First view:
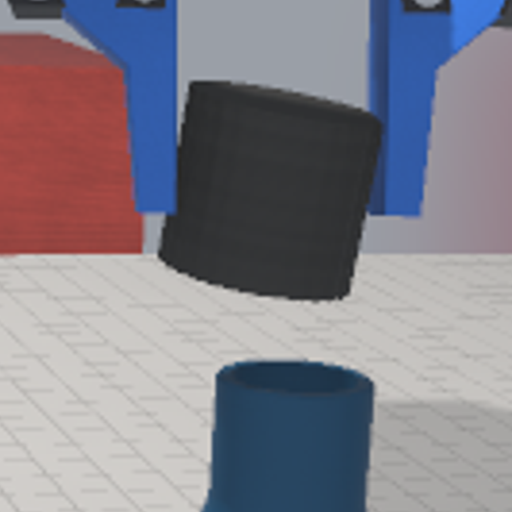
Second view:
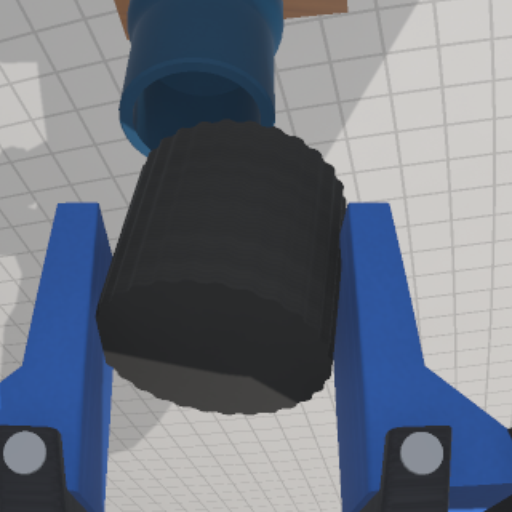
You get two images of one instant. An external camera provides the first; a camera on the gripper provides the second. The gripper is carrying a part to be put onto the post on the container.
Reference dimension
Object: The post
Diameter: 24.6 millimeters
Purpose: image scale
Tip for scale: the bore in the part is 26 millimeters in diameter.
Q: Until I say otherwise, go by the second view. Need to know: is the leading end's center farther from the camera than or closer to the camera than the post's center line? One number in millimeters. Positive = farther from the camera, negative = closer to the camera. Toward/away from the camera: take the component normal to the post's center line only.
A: 0.2
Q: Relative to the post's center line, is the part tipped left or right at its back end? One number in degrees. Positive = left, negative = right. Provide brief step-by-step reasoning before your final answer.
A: Leading end at [241, 199]
20 mm back along its center line: [219, 312]
If it were straight, that would be at [238, 317]
The difference has a component of 19.7 px left
At about 7.86 px/mm, that's 19.7 / 7.86 = 2.5 mm
Its back end leans asin(2.5 / 20) = 7° that way, so its leading end points right
=> 7
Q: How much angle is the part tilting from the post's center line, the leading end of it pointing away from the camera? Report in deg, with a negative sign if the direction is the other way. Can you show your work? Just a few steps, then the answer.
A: If it were straight, the part would be seen about 48° from end-on
It's seen about 47° from end-on
Its back end leans 48 - 47 = 1° closer to the camera, so its leading end points farther from the camera
=> 1
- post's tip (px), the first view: [295, 376]
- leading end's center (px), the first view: [253, 273]
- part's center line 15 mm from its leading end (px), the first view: [272, 177]
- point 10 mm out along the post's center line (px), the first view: [300, 313]
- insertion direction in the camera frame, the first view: [-0.06, 0.97, 0.22]
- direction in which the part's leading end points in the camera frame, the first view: [-0.19, 0.95, 0.24]
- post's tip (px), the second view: [196, 121]
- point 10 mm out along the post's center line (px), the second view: [192, 166]
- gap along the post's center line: 15.8 mm
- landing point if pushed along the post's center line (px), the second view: [243, 124]
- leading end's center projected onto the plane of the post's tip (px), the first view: [247, 374]
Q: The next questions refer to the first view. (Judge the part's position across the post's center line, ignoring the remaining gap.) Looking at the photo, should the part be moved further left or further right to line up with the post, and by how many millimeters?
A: Further right, 7.4 mm
